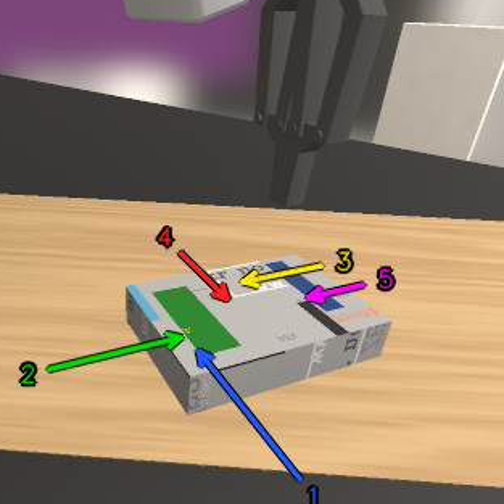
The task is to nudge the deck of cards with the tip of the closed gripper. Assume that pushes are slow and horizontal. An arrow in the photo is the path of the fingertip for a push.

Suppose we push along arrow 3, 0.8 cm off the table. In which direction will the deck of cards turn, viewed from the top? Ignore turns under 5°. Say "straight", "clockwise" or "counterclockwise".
counterclockwise
